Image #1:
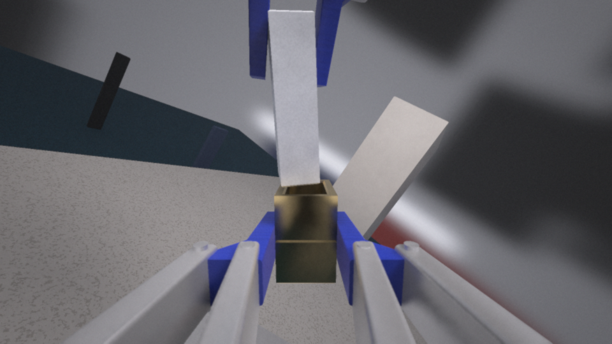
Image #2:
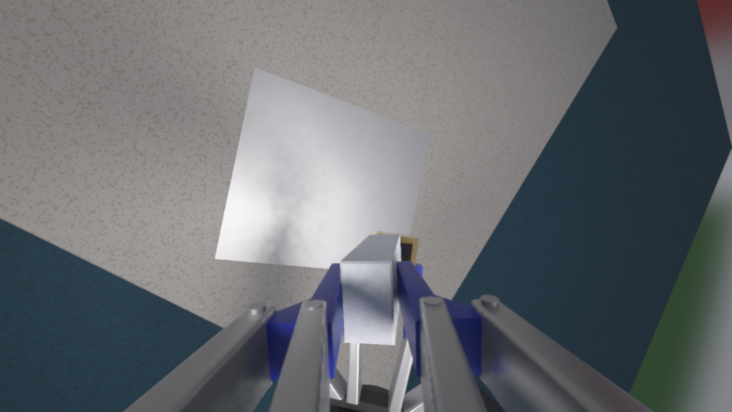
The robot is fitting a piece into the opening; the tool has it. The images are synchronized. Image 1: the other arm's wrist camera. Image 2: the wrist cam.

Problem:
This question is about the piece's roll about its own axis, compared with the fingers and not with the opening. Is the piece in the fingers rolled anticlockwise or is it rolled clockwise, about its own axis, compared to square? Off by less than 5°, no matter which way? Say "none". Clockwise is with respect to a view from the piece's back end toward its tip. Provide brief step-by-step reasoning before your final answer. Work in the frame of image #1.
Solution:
Across its tip, its midline runs from (281, 179) to (312, 176)
Square in the fingers, that would run from (281, 179) to (312, 176)
So it's rolled about 0°
=> none
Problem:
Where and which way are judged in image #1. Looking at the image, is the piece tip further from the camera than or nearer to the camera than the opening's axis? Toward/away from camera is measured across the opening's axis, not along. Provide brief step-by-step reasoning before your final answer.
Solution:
Tip at (296, 177), opening at (306, 186)
Gap along the axis ≈ 3.5 mm
Pushed straight in, it lands at (297, 184)
Its miss has a component of 2.0 px further from the camera
Scale that way ≈ 0.41 px/mm
Offset = 2.0 / 0.41 = 4.9 mm
=> further
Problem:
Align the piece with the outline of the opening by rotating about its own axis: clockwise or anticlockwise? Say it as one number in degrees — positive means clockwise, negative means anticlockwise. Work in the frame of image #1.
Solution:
+10
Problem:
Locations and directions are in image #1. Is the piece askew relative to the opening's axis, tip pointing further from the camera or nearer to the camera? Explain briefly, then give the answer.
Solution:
If it were straight, the piece would be seen about 80° from end-on
It's seen about 74° from end-on
Its back end leans 80 - 74 = 6° nearer to the camera, so its tip points further from the camera
=> further
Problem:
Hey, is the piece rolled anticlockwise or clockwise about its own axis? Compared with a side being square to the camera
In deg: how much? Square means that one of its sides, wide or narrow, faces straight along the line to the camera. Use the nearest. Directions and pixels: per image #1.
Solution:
anticlockwise, 7°
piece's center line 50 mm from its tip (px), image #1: (291, 75)
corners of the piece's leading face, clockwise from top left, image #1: (279, 173), (308, 170), (318, 183), (282, 187)
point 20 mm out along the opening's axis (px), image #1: (306, 146)
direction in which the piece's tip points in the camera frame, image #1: [0.05, 0.97, 0.24]
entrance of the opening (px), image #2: (392, 266)
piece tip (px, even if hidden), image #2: (385, 257)
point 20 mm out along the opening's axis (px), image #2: (392, 272)
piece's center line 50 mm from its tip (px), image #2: (374, 283)
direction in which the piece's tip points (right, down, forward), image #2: [0.16, -0.03, 0.99]
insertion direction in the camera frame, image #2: [0.11, 0.06, 0.99]
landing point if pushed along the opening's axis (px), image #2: (385, 257)
